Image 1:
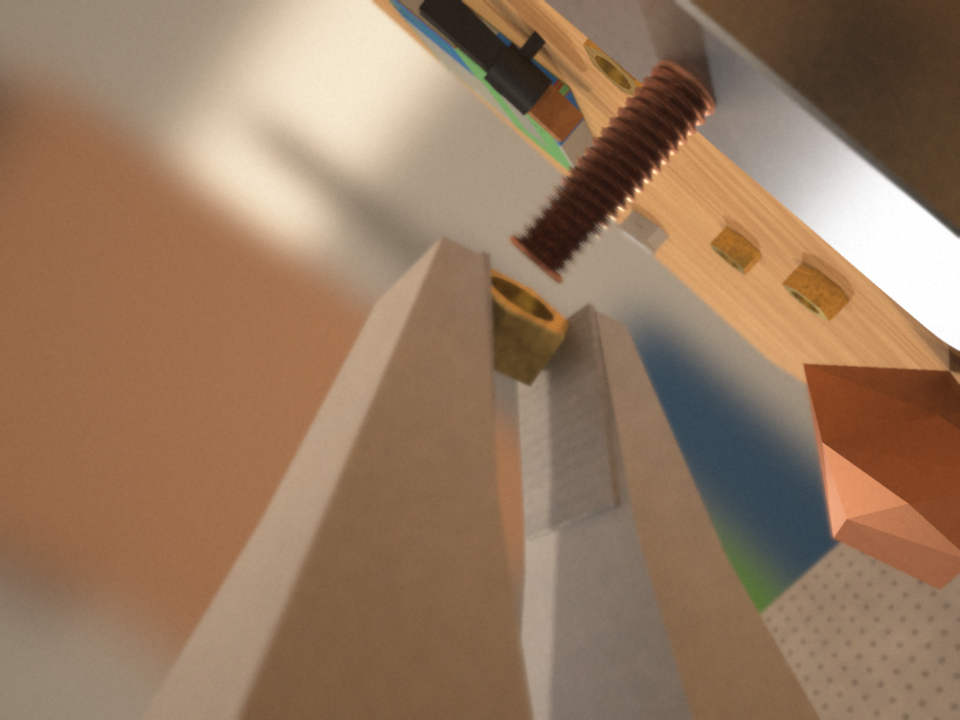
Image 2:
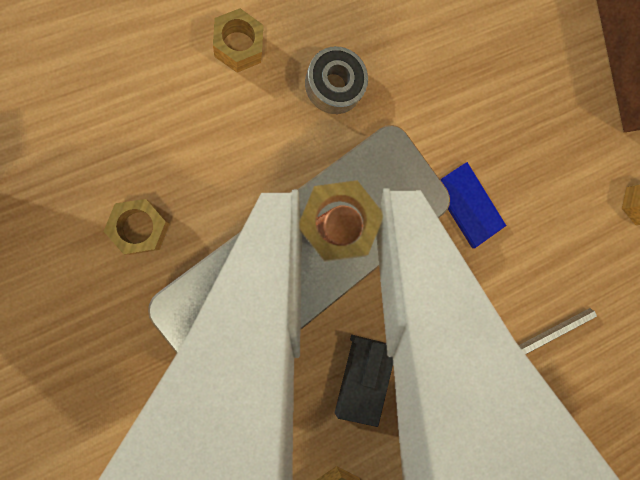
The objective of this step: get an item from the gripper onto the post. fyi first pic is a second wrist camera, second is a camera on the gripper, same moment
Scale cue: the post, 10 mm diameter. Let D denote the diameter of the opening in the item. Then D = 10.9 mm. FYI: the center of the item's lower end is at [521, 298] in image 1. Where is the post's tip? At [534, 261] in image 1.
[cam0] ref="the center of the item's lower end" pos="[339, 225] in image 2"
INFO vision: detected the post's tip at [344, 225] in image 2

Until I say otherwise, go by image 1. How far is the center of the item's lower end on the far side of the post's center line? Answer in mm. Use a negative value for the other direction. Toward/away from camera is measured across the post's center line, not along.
0.9
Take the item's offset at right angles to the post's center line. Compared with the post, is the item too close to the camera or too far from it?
Too far
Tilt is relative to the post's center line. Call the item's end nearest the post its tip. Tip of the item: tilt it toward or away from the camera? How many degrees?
Away, 7°
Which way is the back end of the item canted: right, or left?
It's canted right.
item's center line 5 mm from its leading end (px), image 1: [503, 326]
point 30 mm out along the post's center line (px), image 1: [399, 416]
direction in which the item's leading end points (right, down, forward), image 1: [0.52, -0.79, -0.33]
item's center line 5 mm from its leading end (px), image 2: [340, 222]
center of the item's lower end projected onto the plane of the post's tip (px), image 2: [335, 226]
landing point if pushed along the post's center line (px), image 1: [545, 271]
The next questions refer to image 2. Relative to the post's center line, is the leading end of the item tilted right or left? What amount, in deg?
right, 11°
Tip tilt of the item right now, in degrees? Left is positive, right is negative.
-11°
